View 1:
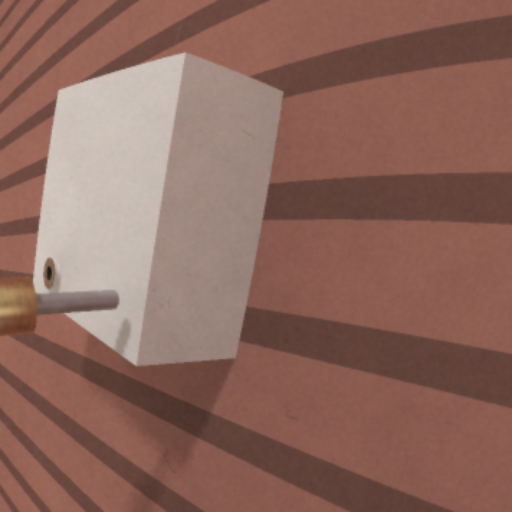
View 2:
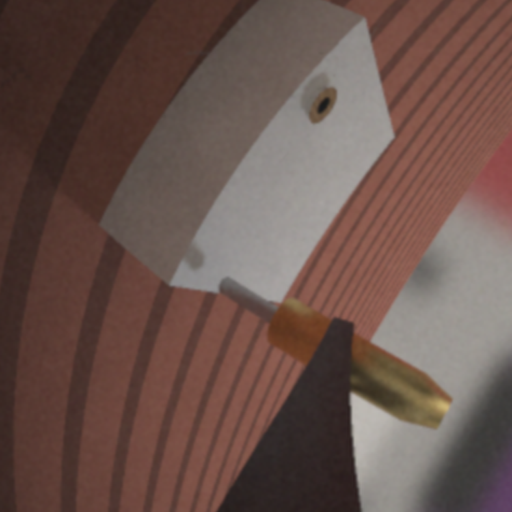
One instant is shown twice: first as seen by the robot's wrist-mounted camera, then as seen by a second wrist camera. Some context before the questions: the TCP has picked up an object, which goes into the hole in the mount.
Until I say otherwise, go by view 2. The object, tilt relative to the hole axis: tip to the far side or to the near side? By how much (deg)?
Far side, 5°
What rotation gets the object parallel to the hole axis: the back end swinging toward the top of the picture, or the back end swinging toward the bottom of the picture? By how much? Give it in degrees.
Down, 4°
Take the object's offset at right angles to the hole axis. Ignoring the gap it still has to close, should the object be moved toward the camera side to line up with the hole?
Yes
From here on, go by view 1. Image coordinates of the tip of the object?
[116, 299]
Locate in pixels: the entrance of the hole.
[49, 273]
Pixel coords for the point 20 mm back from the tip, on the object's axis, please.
[19, 305]
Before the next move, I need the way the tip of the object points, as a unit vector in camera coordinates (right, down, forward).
[0.87, -0.08, 0.49]
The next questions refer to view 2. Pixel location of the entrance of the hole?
[323, 105]
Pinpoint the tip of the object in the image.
[222, 283]
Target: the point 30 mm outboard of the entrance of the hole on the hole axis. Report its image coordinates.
[434, 169]
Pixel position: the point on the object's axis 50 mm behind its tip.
[413, 397]
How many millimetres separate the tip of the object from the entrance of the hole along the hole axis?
2 mm
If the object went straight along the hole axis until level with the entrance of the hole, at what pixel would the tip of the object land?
[216, 278]
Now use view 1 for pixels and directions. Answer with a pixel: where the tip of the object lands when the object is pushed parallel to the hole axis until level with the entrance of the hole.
[125, 299]
